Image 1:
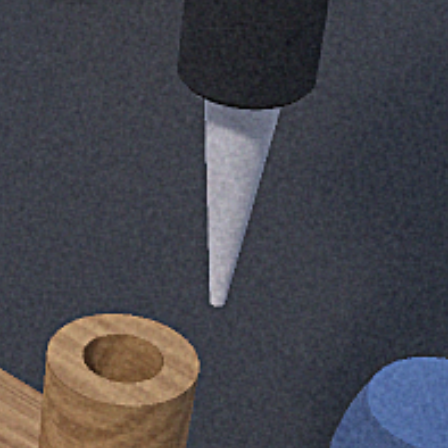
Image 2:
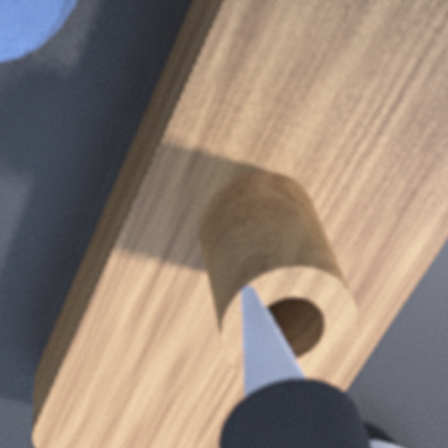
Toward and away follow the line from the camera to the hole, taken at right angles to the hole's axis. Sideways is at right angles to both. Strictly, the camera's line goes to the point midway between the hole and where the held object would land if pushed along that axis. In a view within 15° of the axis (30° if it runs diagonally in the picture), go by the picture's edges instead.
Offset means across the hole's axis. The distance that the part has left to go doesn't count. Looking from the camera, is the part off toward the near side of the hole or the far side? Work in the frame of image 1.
Far side
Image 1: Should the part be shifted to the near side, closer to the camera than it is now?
Yes
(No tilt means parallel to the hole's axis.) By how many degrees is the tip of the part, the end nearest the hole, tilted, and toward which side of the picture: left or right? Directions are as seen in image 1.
2° to the right
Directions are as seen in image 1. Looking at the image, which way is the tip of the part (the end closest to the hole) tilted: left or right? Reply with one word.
right
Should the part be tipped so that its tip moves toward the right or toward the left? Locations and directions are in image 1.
Its tip should move toward the left.
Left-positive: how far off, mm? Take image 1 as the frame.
-12 mm
